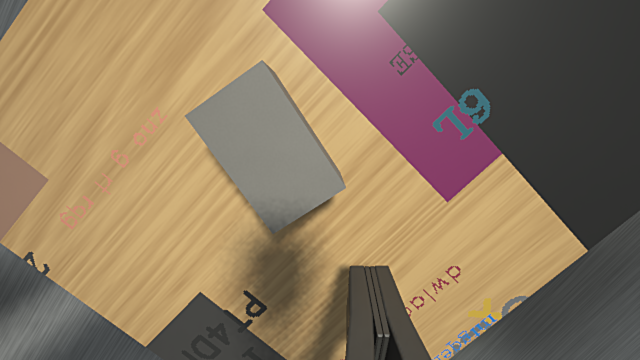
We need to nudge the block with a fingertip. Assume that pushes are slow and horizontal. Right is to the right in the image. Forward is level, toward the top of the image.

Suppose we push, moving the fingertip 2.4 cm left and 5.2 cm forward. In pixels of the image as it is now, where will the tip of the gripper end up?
(303, 154)

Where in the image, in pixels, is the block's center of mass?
(273, 148)

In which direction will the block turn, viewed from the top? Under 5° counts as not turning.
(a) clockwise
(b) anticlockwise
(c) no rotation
b
